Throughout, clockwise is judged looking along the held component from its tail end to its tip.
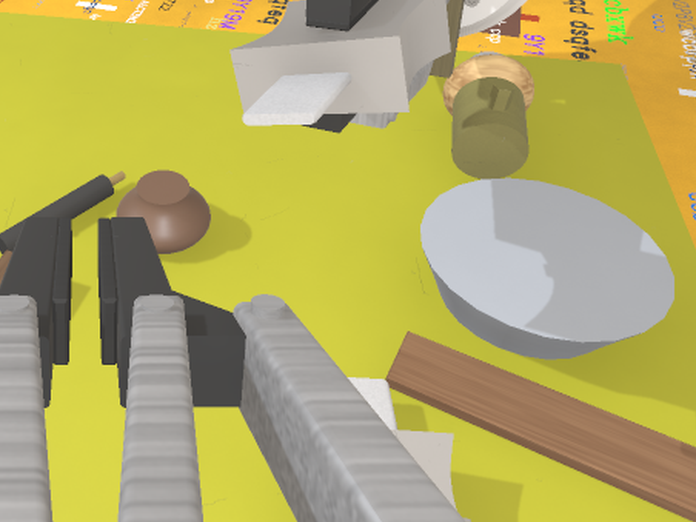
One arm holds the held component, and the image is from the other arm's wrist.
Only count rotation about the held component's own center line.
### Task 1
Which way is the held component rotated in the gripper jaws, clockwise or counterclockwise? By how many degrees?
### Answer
Clockwise, 13°
